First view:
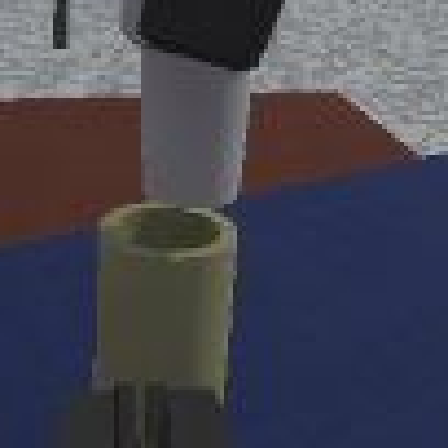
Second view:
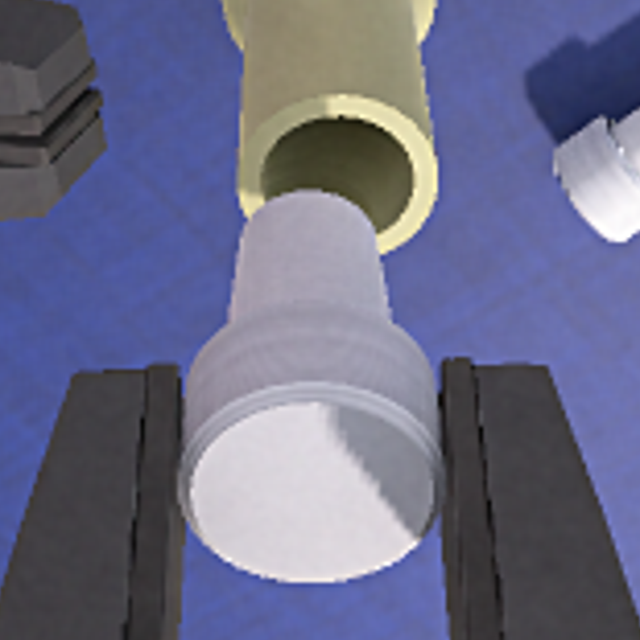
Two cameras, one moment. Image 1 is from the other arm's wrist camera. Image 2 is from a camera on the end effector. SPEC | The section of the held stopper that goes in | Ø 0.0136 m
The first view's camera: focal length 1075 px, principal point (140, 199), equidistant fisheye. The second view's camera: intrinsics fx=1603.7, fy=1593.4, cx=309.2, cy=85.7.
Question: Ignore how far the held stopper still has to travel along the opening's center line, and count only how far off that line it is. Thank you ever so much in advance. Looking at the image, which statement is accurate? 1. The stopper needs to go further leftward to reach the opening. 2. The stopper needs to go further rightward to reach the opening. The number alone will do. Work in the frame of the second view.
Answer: 2

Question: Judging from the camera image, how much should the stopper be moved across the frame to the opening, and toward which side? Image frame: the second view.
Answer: 2.7 mm toward the right

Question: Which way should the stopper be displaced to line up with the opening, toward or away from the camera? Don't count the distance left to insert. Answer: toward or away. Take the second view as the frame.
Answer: toward

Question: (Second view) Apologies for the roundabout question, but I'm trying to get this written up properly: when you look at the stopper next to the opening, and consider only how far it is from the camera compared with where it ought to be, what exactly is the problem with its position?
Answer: It's too far from the camera
